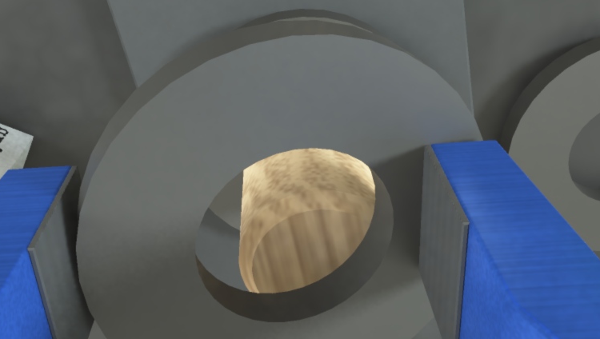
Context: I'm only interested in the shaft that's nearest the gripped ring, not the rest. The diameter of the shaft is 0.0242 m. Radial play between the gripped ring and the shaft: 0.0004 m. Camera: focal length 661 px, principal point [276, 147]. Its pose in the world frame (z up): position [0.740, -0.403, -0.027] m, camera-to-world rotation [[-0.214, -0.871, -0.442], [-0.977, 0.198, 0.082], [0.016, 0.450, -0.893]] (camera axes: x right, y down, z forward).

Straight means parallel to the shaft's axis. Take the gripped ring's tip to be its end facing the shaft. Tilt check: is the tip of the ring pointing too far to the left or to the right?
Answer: left

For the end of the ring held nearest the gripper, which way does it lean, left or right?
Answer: right

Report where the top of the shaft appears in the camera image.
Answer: [320, 268]

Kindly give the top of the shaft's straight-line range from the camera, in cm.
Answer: 9.9 cm

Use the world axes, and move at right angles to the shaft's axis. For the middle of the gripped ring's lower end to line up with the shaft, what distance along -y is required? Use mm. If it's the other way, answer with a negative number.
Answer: 3

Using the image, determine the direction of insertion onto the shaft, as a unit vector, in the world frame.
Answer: [0.00, 0.00, -1.00]

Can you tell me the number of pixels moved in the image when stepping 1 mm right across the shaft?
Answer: 6.8

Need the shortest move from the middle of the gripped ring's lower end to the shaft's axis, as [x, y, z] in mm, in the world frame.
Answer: [-14.0, -2.6, 0.0]

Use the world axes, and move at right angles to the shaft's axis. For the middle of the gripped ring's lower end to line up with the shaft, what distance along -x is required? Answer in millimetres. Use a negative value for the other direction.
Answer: 14

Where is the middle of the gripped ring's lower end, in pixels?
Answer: [284, 215]

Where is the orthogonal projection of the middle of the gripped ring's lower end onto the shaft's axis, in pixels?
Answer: [324, 295]

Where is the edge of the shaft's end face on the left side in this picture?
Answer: [252, 274]

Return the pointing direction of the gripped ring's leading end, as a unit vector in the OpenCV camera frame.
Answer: [-0.25, -0.43, 0.87]

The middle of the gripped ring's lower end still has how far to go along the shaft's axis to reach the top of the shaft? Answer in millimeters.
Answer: 6 mm

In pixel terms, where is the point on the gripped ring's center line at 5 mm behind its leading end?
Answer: [295, 236]

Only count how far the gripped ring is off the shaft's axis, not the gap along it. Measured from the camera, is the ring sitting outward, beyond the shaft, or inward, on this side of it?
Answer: Inward

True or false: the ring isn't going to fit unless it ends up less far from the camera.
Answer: False
